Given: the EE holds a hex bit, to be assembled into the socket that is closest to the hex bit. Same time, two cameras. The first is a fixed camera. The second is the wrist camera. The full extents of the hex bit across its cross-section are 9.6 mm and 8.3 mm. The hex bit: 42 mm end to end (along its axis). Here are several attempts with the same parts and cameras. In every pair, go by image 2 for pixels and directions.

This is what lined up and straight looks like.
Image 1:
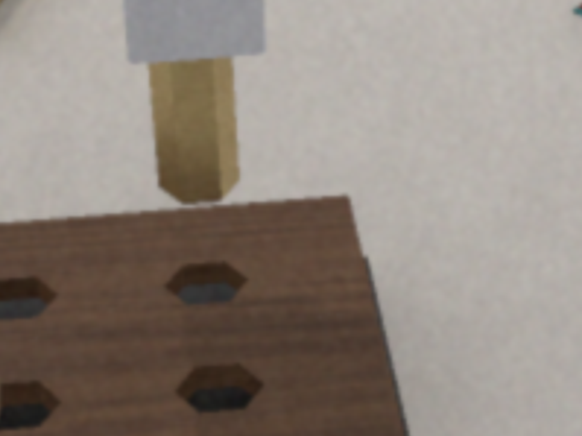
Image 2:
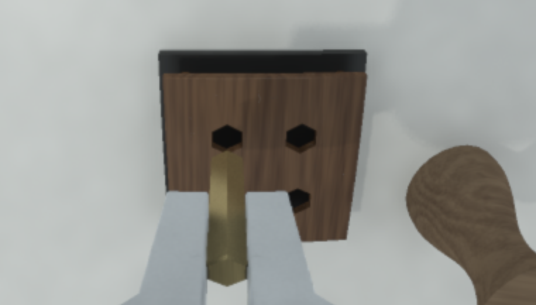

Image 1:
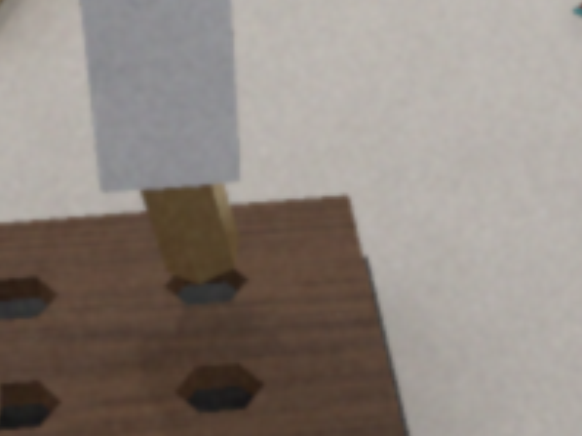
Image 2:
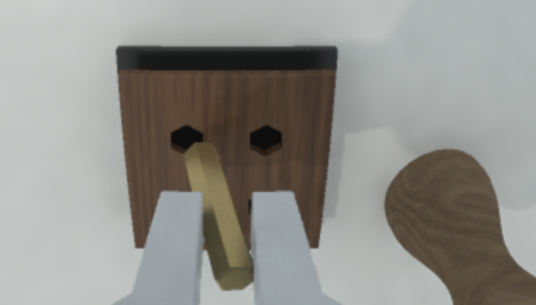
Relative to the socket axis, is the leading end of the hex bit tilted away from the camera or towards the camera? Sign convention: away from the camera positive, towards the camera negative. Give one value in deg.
-8
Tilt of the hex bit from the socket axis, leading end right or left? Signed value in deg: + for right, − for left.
-14
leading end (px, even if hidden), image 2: (200, 153)
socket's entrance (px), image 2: (186, 140)
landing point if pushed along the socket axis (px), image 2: (201, 141)

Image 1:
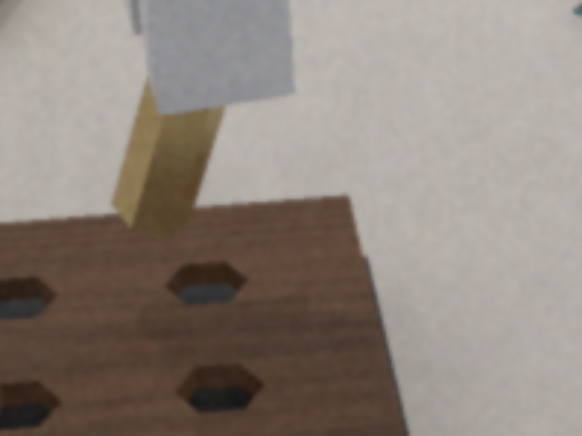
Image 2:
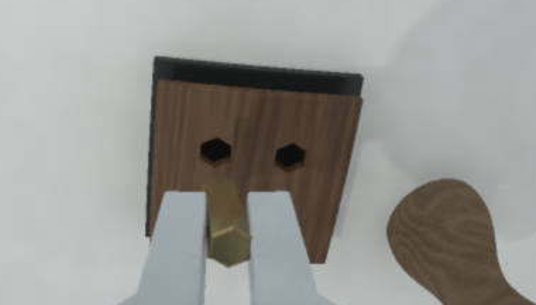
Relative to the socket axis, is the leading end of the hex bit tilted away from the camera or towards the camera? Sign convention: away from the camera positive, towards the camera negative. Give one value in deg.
18
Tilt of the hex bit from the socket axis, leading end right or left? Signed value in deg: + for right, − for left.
-4
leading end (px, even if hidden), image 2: (217, 191)
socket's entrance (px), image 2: (215, 152)
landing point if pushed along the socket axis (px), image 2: (218, 170)
